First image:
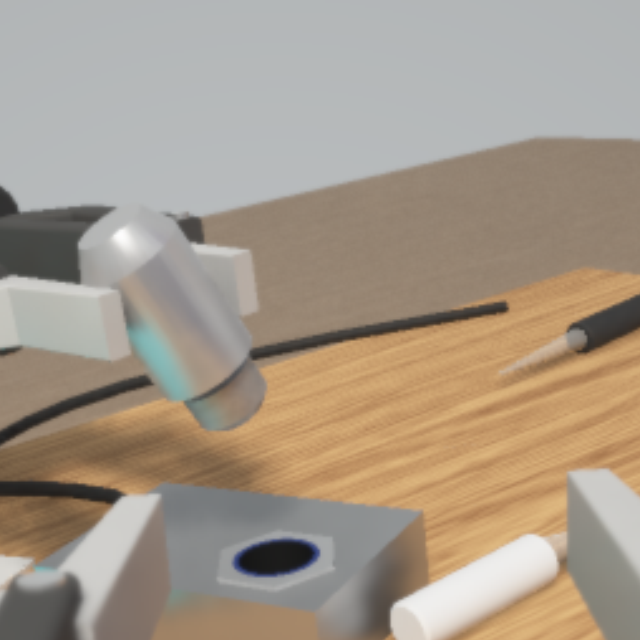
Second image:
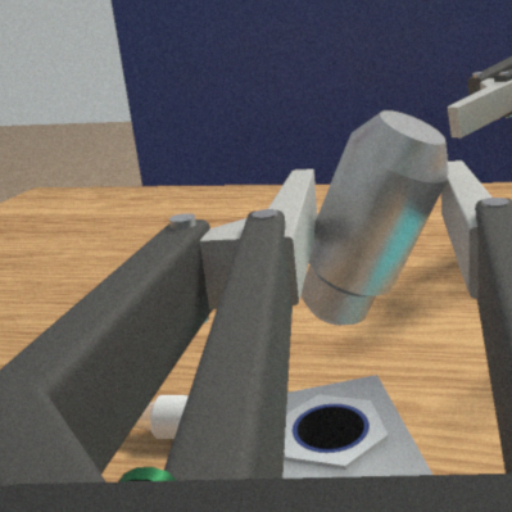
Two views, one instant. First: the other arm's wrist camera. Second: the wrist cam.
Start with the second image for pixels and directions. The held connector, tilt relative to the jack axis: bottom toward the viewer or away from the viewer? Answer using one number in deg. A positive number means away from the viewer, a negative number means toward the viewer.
10

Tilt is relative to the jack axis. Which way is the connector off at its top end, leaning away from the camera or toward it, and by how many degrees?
Toward the camera, 10°

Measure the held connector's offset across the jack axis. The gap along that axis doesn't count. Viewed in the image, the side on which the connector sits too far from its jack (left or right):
Right

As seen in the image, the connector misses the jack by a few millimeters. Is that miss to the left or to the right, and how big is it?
To the right, 2 mm

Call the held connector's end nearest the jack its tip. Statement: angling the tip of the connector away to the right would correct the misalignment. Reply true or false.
true

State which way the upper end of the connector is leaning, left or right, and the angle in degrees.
Right, 24 degrees

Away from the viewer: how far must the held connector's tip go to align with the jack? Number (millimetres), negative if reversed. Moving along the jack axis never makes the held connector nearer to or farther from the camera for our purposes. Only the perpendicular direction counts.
3

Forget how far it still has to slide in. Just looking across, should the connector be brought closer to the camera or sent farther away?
farther away
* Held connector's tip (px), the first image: (239, 412)
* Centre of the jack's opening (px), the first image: (276, 557)
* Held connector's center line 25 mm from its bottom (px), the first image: (179, 326)
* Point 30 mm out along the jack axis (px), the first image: (259, 440)
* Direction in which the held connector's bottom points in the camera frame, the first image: [0.50, 0.68, 0.53]
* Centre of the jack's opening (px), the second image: (330, 427)
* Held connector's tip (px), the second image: (330, 308)
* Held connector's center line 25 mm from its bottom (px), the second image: (367, 227)
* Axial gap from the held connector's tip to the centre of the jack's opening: 37 mm
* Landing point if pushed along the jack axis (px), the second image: (340, 432)
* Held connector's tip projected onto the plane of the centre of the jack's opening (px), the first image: (260, 558)
